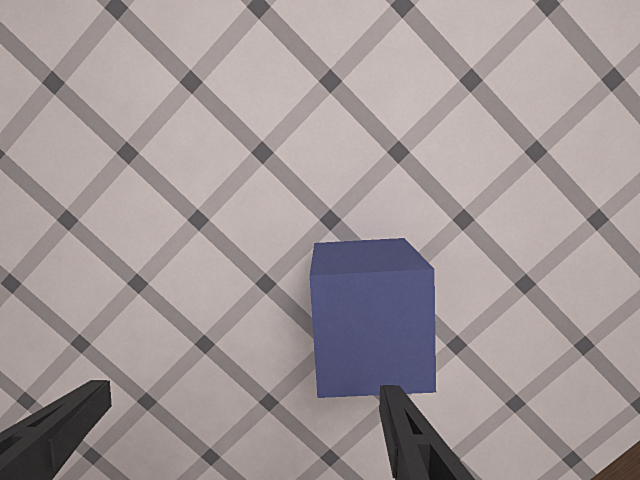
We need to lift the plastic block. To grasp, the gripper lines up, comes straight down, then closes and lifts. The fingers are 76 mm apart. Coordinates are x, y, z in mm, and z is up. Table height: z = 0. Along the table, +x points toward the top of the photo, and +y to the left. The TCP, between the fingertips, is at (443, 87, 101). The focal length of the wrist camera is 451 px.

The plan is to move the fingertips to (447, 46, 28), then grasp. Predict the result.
It's held firmly, and lifts cleanly.

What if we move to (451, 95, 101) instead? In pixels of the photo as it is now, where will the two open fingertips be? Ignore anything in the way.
(80, 365) and (351, 370)

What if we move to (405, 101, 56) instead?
(136, 424) and (328, 427)

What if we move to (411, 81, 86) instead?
(155, 459) and (387, 463)

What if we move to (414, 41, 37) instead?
(290, 381) and (466, 384)
